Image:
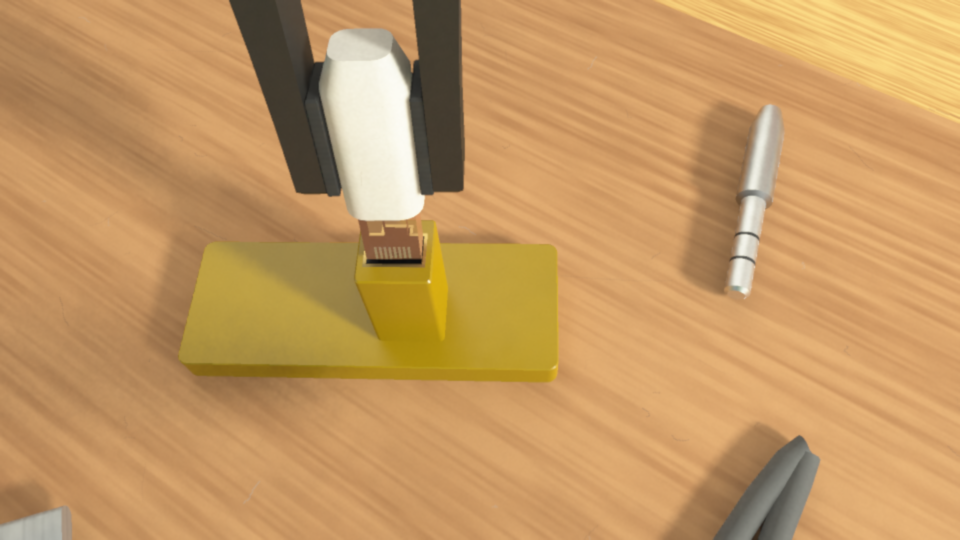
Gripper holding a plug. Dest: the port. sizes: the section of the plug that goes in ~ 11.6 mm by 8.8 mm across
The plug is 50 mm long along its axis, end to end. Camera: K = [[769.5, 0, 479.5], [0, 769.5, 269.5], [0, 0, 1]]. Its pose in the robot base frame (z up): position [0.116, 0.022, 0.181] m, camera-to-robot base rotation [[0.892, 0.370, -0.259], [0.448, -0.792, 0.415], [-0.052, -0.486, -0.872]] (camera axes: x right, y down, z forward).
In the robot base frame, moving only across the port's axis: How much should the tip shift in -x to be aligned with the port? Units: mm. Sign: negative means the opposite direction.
0
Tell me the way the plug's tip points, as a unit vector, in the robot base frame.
[0.07, -0.18, -0.98]
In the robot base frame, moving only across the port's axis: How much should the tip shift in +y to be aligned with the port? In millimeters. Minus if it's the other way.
0
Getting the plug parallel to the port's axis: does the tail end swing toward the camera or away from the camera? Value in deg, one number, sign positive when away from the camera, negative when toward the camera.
-10
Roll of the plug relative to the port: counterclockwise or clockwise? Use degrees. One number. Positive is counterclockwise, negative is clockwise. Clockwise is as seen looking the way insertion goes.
2
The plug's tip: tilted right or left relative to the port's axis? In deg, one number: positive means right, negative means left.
-4
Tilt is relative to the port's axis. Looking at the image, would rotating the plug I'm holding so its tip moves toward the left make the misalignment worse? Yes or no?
Yes
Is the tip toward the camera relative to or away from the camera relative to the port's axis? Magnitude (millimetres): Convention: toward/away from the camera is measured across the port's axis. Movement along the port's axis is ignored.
0 mm
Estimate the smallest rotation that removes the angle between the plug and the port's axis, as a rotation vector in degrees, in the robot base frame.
[10, 4, 0]
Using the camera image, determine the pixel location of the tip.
(395, 247)
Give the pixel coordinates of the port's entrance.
(395, 250)
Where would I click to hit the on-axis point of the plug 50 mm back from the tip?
(360, 46)
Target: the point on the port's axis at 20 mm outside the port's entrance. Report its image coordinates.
(380, 197)
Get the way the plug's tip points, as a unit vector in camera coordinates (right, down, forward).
[0.03, 0.64, 0.77]
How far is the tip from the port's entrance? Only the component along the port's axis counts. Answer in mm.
1 mm
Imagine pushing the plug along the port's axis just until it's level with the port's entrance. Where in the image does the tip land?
(396, 250)
